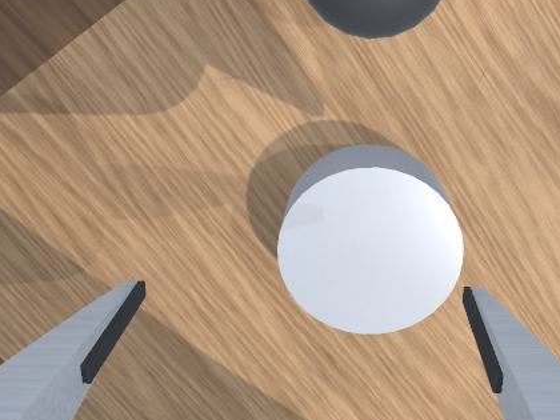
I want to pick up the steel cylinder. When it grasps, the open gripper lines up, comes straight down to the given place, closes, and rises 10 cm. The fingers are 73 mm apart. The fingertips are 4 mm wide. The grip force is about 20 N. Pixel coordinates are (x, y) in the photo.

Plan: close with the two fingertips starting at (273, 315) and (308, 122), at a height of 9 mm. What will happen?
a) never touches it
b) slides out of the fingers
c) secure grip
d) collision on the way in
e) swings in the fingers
b
